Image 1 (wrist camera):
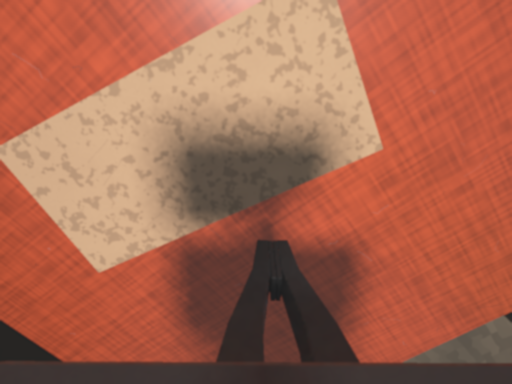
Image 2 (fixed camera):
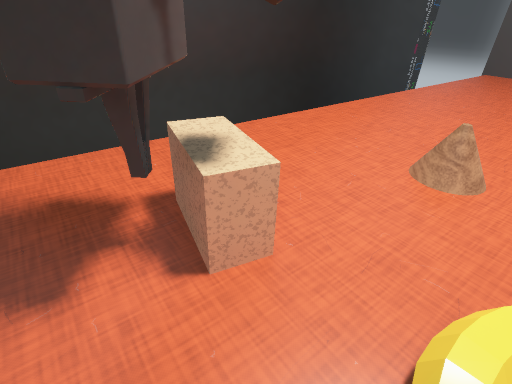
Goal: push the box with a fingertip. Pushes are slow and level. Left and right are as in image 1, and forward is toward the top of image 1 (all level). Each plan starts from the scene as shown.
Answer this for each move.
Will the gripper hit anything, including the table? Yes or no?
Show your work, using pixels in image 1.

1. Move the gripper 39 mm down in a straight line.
Path of the gripper's tip: (271, 250) to (267, 207)
Height above the table: 61 mm to 23 mm
Nothing is in the way.
Answer: No

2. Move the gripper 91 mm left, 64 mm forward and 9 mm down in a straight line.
Path of the gripper's tip: (271, 250) to (11, 83)
Height above the table: 61 mm to 52 mm
After 24 mm, a finger hits the box at (193, 231).
Answer: Yes
